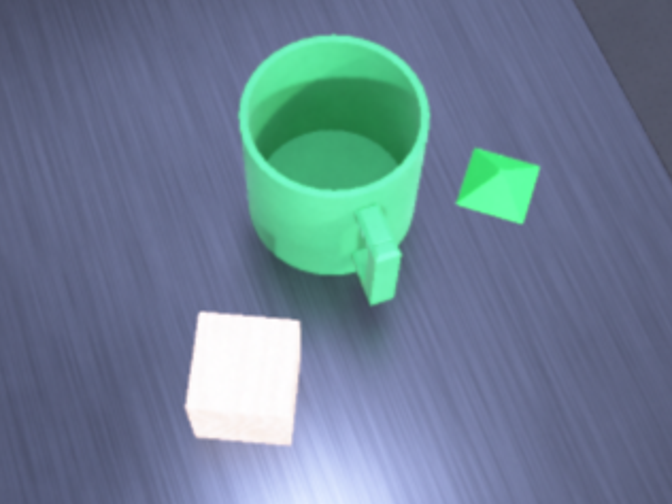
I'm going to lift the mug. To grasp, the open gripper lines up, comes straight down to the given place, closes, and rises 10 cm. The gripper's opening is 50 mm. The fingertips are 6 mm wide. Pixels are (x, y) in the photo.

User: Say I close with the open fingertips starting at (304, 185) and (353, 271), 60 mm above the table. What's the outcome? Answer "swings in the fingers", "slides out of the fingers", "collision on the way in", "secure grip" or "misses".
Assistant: secure grip
